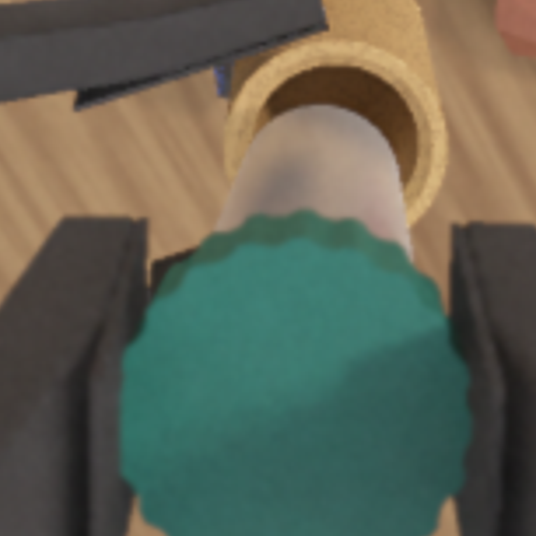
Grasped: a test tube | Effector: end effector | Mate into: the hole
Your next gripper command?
Swing the test tube's back end 11° away from the camera, pivoting on its leading end. Shift the test tube 2.3 mm right and 1.2 mm toward the camera. Then push it straight in.
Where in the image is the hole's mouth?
(335, 149)
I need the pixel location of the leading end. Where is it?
(319, 184)
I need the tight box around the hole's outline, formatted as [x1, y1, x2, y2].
[251, 68, 419, 229]
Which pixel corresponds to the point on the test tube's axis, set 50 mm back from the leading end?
(311, 253)
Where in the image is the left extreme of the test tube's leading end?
(247, 185)
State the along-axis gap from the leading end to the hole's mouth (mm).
10.9 mm
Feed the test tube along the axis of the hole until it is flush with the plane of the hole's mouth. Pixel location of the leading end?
(319, 158)
